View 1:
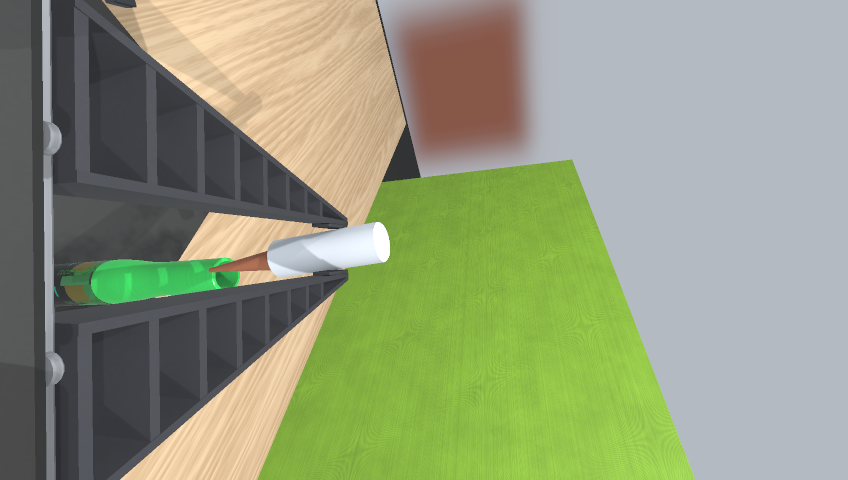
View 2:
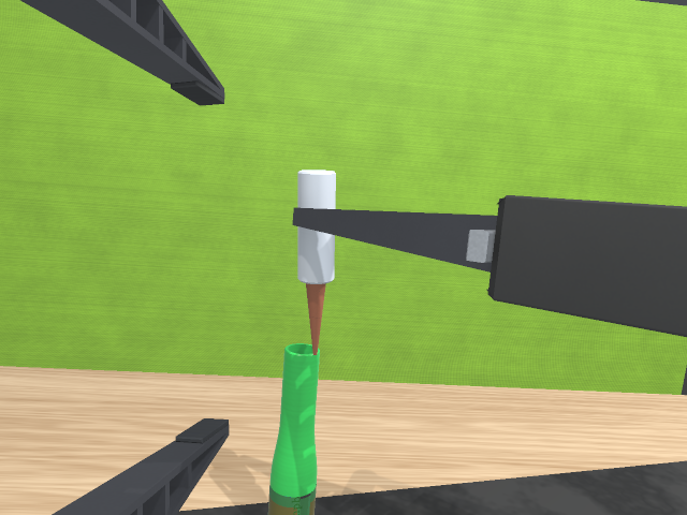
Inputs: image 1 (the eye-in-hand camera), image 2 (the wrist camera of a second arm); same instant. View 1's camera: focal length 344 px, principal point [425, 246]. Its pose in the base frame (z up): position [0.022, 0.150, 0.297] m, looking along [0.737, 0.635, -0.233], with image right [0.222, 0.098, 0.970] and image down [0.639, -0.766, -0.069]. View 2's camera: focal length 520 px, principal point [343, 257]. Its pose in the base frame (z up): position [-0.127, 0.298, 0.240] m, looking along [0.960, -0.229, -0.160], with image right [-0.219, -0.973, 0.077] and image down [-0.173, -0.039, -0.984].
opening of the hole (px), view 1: [227, 275]
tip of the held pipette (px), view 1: [210, 270]
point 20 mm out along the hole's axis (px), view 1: [257, 273]
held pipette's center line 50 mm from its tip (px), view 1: [292, 256]
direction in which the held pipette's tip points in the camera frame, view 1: [-0.96, 0.15, 0.22]
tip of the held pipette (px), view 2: [315, 354]
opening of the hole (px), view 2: [302, 349]
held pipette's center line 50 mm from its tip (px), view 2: [316, 265]
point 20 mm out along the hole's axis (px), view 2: [304, 315]
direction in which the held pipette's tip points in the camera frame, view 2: [-0.02, 0.97, 0.22]
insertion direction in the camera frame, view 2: [-0.08, 0.98, 0.16]
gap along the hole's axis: 1.3 mm
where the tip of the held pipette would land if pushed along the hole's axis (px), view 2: [315, 356]
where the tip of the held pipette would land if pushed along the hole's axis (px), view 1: [208, 270]
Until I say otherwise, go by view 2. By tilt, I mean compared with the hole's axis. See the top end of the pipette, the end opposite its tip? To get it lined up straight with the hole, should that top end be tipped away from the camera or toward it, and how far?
Away from the camera, 3.4 degrees.
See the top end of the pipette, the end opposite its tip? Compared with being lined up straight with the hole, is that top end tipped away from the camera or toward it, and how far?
Toward the camera, 3.4 degrees.
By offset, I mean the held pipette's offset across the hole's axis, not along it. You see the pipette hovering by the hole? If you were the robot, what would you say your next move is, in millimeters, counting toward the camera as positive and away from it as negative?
-10.8 mm
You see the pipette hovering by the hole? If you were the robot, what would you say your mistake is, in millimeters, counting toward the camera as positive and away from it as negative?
+10.8 mm
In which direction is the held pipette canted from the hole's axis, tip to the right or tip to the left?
right
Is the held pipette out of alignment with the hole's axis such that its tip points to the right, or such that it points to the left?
right
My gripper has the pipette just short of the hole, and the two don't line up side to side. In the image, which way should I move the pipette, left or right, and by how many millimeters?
Left, 7.3 mm
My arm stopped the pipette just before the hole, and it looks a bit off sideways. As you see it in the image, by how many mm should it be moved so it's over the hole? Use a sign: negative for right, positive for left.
+7.3 mm
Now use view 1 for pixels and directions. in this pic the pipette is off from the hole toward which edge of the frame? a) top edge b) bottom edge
a
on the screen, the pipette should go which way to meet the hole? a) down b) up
a
